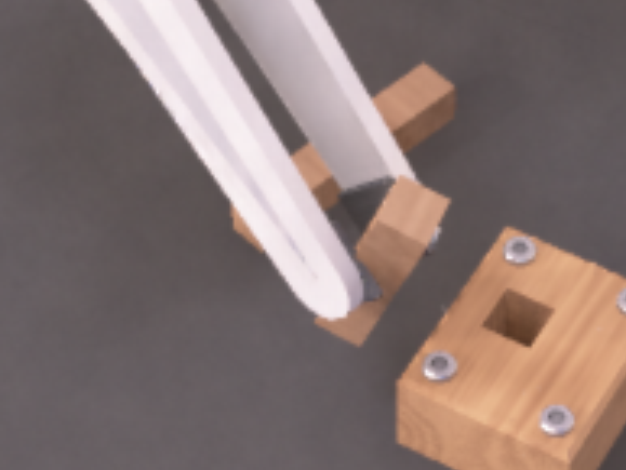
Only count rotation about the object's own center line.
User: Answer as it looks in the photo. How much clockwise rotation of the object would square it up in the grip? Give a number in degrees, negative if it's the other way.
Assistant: 21
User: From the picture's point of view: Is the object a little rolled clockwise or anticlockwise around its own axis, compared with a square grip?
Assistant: Anticlockwise
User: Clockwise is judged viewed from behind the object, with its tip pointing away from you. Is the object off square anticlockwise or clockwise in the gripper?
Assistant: Anticlockwise
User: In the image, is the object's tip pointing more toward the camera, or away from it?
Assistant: Away
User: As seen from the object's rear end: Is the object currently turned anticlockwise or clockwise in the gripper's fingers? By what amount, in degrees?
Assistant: Anticlockwise, 21°
